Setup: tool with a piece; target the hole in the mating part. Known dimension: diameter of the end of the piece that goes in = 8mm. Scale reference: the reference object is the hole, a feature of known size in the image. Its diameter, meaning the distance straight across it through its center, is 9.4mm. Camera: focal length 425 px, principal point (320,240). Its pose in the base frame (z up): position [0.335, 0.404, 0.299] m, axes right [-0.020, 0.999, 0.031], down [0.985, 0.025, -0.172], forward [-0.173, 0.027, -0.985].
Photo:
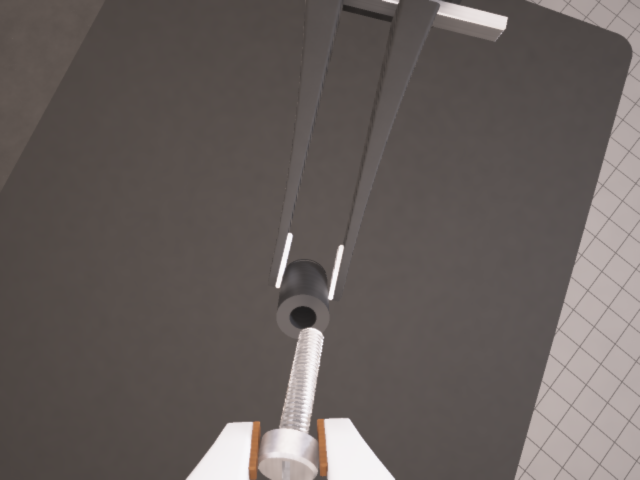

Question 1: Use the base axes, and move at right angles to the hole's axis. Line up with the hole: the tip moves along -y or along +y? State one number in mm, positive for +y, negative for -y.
-3.0
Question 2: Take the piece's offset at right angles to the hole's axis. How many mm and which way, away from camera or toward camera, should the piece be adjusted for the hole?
0.8 mm away from the camera.
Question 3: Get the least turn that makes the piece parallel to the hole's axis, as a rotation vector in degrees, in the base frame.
[-7, -14, 4]
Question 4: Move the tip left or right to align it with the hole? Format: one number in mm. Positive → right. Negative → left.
-3.0
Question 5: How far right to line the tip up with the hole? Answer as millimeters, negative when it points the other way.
-3.0
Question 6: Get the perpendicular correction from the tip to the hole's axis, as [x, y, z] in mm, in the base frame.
[0.7, -3.0, -0.4]
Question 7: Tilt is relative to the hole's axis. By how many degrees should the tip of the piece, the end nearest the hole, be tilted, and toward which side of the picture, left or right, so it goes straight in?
8° to the left
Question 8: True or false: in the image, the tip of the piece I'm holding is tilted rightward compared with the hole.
True
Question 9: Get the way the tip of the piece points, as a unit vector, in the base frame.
[-0.73, 0.14, -0.67]
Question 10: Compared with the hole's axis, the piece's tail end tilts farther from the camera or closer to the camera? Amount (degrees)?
14 degrees farther
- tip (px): (311,335)
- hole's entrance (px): (302,317)
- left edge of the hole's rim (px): (289,317)
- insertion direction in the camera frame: [-0.01, -0.39, 0.92]
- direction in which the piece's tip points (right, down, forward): [0.13, -0.60, 0.79]
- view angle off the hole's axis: 34 degrees
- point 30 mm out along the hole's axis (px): (300,377)
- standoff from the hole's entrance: 11.3 mm
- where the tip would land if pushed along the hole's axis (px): (311,316)
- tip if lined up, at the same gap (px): (302,337)
